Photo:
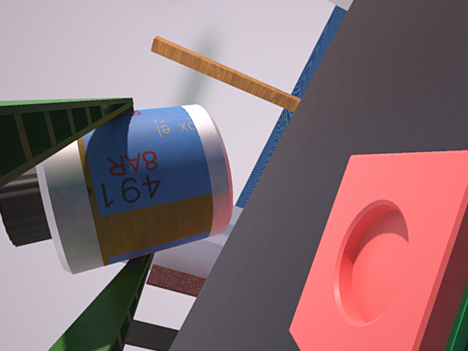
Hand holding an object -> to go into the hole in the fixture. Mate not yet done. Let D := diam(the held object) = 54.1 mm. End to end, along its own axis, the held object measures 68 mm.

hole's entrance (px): (366, 259)
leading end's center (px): (209, 169)
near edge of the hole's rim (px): (400, 274)
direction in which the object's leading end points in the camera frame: [0.86, -0.19, 0.47]
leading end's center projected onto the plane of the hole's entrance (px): (382, 232)

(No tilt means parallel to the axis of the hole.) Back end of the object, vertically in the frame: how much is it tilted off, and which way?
30°, down

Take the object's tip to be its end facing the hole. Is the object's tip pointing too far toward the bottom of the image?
No

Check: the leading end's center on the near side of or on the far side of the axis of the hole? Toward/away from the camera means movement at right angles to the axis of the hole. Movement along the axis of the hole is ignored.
near side

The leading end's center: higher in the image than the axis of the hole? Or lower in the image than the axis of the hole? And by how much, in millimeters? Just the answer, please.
higher, 15.2 mm

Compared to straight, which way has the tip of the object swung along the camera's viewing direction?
Away from the camera

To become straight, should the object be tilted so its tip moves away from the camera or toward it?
It should be tilted so its tip moves toward the camera.
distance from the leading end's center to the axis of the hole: 16.6 mm
